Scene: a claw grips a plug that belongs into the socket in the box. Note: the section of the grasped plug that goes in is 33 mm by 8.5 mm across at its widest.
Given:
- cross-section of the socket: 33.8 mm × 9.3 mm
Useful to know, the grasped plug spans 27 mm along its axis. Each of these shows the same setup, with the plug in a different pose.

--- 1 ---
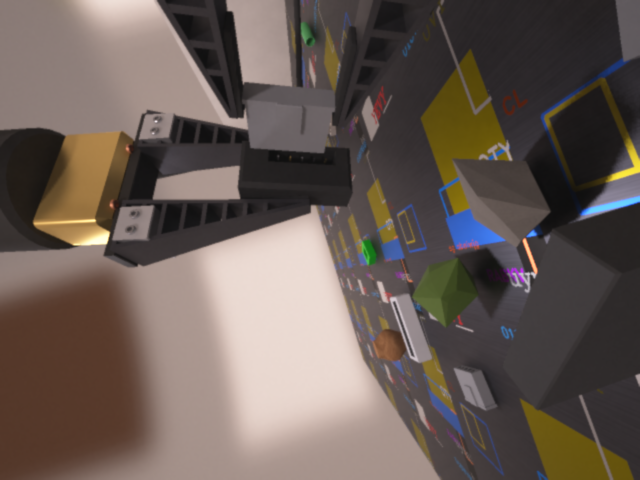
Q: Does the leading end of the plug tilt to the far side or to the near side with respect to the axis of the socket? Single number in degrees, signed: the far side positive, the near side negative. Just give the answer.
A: 0
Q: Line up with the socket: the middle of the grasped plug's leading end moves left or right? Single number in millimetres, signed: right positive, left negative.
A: 7.4
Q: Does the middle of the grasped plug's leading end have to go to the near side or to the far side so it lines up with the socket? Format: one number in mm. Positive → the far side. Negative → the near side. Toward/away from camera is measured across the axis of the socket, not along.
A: 3.0
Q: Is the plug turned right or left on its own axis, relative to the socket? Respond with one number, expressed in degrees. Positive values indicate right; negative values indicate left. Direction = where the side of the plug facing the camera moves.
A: 0
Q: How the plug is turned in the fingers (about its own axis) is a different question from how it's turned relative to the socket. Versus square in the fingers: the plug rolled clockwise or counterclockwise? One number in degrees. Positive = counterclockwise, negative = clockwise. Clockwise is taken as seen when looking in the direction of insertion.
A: 0
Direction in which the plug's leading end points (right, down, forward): [-0.12, 0.38, 0.92]

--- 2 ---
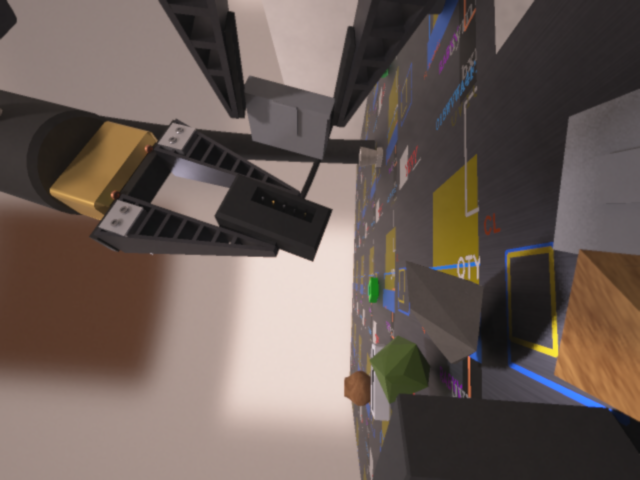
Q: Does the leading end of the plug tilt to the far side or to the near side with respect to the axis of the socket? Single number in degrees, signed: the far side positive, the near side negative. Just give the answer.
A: -1
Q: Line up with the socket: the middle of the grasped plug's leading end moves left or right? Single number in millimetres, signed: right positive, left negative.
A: -1.9
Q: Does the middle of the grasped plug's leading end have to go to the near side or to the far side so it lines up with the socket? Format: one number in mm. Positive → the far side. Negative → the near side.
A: -17.1
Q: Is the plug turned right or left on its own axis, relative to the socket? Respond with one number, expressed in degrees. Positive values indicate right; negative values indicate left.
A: 4
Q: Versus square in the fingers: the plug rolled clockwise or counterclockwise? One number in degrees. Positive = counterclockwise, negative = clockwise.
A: -16
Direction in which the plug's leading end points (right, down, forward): [-0.07, 0.37, 0.92]

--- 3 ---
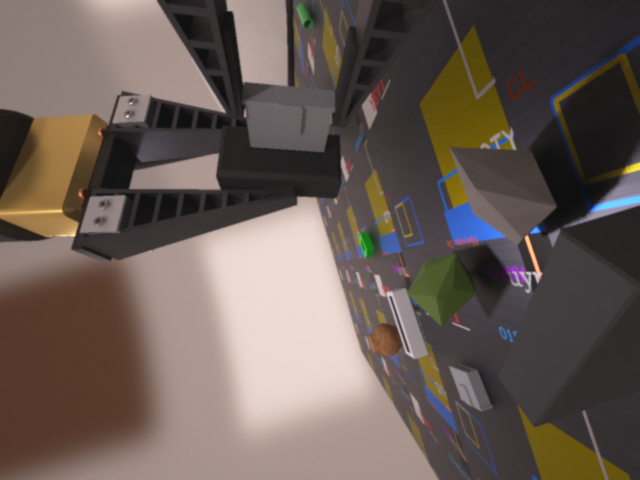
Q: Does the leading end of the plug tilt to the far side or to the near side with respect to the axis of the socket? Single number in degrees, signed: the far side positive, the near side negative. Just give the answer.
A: 0
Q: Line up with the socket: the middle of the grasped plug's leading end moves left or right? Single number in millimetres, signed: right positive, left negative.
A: 0.0
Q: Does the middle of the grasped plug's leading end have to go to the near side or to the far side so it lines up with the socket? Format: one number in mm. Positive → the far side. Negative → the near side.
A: 0.0
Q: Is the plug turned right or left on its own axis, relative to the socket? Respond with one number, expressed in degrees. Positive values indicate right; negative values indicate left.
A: 0
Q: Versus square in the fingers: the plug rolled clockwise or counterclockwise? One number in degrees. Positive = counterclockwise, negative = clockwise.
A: 0
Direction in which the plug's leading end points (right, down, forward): [-0.12, 0.35, 0.93]

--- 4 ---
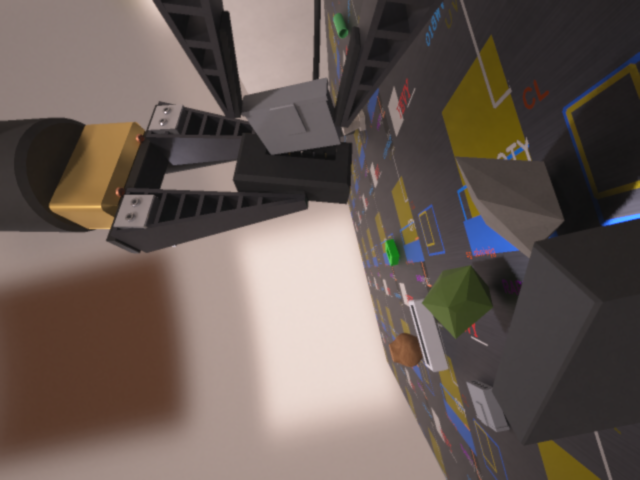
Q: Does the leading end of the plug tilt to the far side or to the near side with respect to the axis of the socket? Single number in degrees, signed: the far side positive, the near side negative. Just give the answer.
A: -1
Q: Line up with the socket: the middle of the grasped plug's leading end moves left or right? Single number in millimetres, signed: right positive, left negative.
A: -2.0
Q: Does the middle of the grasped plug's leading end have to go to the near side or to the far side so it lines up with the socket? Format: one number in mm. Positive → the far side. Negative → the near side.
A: 2.1
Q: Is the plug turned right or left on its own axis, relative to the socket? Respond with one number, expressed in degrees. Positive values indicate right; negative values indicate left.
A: 2
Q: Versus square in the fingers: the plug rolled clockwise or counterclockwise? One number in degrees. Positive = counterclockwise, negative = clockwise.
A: -3
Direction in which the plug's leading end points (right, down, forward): [0.28, 0.36, 0.89]

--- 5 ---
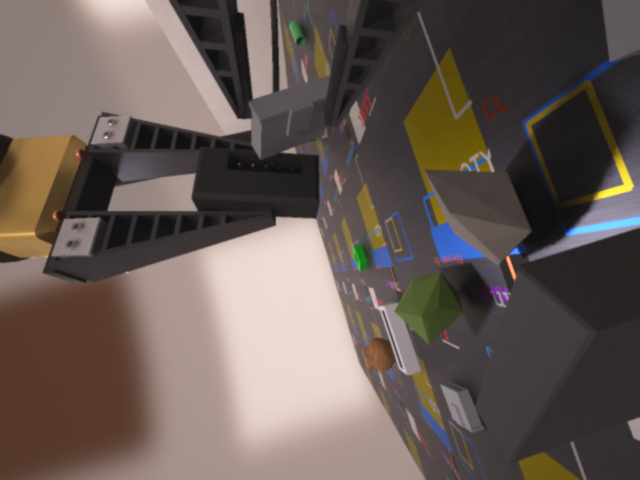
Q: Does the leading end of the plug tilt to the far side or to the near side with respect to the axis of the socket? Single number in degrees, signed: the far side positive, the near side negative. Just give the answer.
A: 5
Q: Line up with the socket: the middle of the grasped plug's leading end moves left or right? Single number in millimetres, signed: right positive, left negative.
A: -10.6
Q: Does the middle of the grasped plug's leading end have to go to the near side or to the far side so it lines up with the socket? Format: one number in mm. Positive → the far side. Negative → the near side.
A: -9.7
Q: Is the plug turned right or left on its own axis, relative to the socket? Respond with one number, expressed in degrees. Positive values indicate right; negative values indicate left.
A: 31
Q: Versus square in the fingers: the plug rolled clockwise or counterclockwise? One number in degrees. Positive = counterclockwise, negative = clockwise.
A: 31
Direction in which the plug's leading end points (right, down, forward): [-0.20, 0.30, 0.93]

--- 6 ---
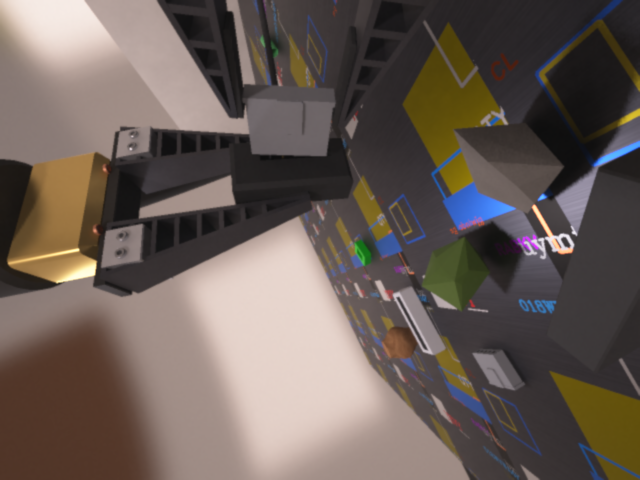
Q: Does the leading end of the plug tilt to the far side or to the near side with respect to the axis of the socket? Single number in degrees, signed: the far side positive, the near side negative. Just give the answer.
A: -6
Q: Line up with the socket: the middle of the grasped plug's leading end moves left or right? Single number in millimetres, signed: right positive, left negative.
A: 2.7
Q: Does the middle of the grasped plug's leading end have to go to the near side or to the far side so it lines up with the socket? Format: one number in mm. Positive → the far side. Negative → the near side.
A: 3.3
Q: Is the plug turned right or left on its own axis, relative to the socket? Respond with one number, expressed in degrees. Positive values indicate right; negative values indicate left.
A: -8
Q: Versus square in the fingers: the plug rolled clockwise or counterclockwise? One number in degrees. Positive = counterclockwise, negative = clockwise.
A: 1
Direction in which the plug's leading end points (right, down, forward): [-0.09, 0.53, 0.85]

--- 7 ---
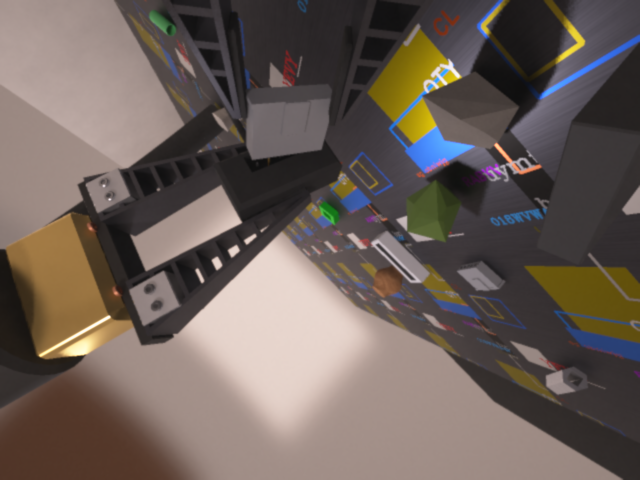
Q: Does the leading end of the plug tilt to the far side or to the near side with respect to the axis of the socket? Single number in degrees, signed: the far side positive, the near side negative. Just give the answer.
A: -11
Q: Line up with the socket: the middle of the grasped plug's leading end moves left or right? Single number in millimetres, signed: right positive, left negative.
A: -2.4
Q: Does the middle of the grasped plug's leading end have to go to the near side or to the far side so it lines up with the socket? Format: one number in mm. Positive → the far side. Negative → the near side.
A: 3.7
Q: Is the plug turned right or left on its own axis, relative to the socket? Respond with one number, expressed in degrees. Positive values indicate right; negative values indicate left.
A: -9
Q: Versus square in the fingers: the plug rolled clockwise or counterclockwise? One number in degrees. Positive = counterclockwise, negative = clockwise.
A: 22
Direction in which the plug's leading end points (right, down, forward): [-0.21, 0.51, 0.83]

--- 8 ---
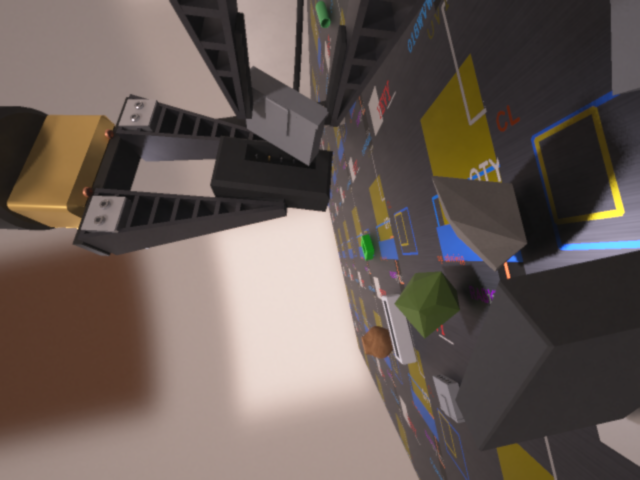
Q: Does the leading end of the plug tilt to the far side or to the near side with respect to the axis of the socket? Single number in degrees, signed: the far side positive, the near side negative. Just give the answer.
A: -1
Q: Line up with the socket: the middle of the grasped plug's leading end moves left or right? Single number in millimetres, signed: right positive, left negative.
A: -0.6
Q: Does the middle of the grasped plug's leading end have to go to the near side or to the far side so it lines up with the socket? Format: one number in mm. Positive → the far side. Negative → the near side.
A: -3.0
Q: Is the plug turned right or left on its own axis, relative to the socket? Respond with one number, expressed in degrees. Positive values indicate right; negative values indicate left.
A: -27
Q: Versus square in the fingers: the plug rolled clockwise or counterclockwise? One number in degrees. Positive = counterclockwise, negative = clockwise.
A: -31
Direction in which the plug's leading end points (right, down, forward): [-0.15, 0.33, 0.93]
